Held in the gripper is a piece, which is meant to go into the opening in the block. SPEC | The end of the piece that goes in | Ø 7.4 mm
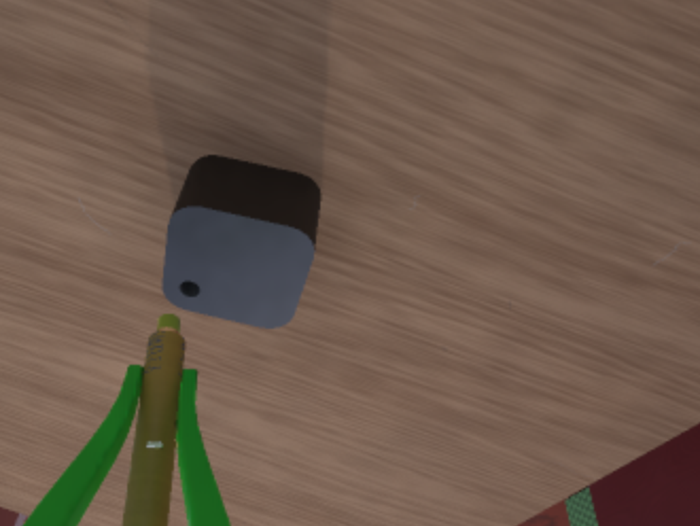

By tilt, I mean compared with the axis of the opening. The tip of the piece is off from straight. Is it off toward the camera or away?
toward
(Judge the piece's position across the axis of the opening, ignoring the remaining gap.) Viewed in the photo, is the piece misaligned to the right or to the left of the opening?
Left
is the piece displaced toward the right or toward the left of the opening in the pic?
toward the left
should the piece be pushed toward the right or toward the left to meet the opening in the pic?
toward the right
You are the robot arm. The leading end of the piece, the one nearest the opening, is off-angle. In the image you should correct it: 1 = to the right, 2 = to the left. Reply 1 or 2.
1
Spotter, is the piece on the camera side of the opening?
Yes
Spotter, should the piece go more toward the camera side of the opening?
No
